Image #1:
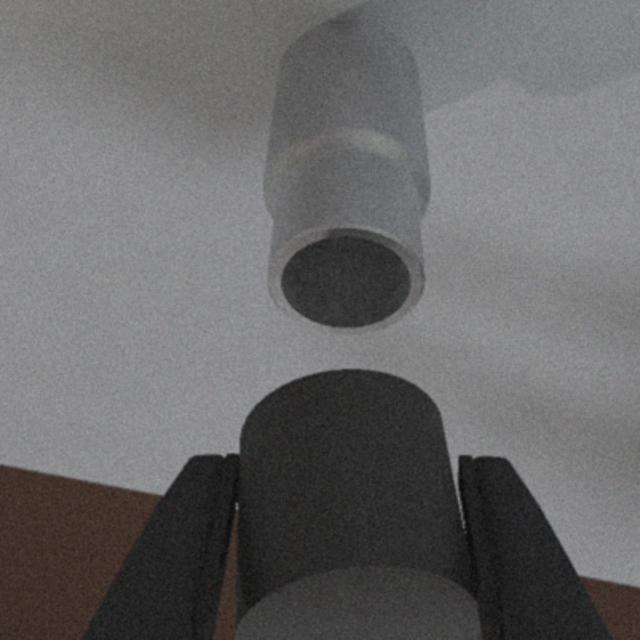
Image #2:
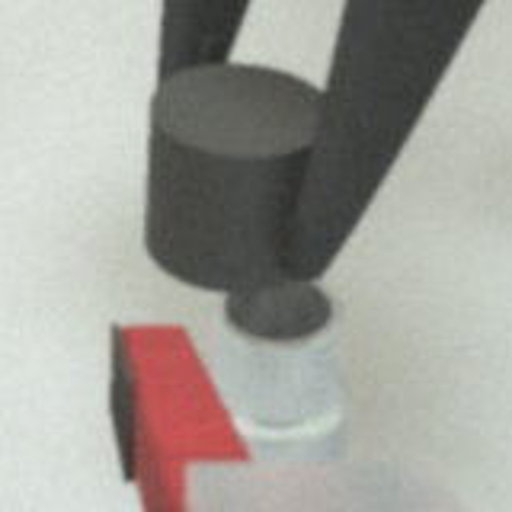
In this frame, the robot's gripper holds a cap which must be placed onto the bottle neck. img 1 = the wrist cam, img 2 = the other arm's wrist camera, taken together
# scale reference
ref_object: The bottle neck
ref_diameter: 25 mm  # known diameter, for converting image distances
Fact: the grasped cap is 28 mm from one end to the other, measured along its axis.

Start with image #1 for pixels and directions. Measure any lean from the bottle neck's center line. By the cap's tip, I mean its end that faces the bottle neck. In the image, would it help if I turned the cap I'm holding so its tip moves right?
Yes

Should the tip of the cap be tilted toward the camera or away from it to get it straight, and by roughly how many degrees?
Toward the camera, 2°

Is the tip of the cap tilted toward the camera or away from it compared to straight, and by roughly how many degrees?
Away from the camera, 2°

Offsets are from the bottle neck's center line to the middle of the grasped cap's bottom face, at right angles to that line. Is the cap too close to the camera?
No.
